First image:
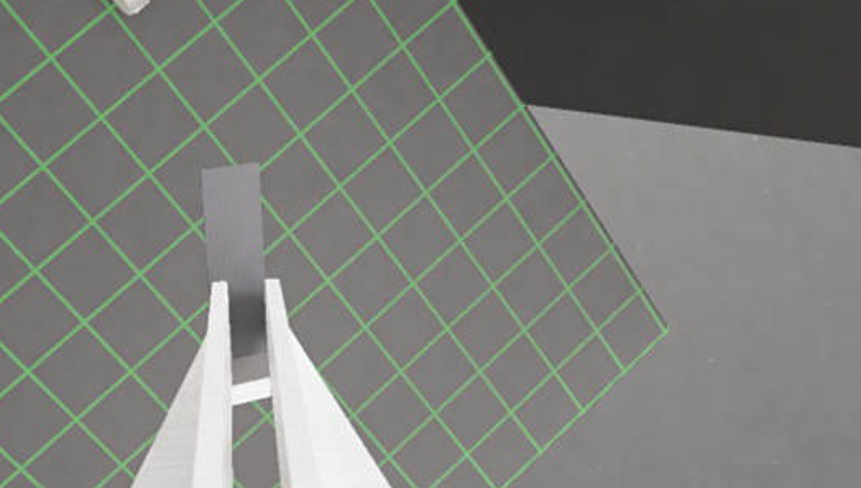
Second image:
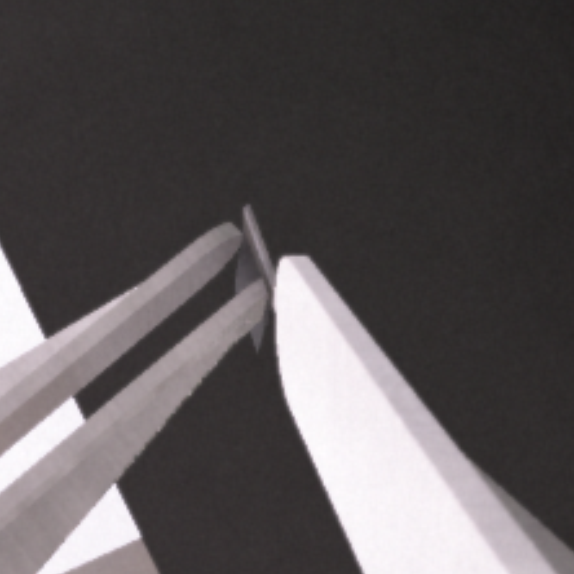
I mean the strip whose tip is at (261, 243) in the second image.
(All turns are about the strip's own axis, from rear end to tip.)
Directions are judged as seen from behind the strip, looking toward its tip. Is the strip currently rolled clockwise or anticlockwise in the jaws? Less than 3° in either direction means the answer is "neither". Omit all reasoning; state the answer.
anticlockwise
